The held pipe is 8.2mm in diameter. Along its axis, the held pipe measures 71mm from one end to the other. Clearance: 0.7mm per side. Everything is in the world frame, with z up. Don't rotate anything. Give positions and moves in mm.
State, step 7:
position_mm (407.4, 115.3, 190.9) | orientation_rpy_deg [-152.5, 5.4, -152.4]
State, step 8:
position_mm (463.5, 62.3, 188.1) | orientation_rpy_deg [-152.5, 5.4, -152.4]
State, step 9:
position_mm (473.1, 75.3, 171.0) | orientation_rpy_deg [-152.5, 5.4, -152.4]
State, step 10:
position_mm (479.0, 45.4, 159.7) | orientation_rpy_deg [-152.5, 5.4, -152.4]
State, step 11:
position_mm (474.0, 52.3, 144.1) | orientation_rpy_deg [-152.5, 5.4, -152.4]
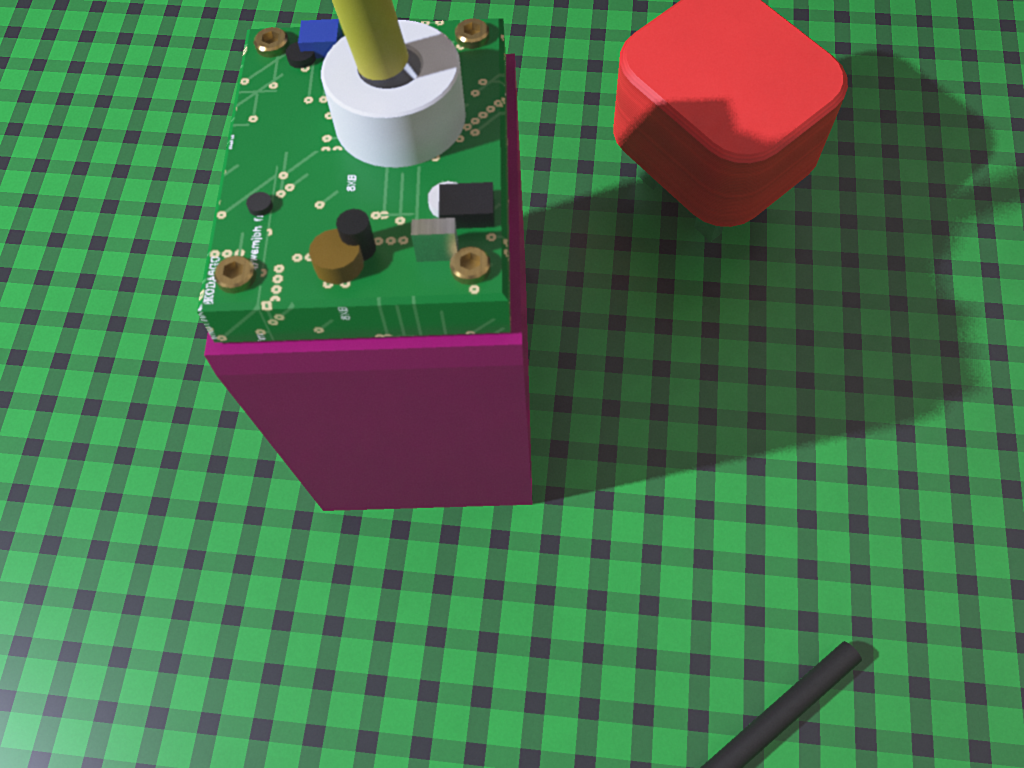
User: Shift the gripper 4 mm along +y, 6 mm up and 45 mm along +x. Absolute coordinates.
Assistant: (519.0, 56.3, 150.1)
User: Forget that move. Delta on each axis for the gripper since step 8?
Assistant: (10.5, -10.0, -44.0)
